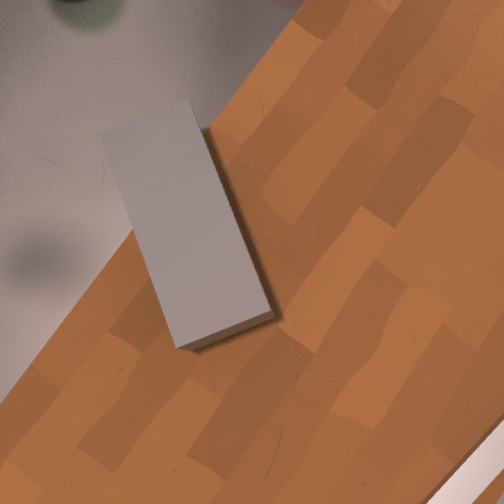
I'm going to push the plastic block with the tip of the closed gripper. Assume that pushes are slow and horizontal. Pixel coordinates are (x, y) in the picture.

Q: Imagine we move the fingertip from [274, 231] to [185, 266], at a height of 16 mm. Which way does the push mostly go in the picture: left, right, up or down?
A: left

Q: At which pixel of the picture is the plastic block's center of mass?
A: [189, 228]

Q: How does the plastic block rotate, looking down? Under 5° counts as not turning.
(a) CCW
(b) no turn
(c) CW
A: c
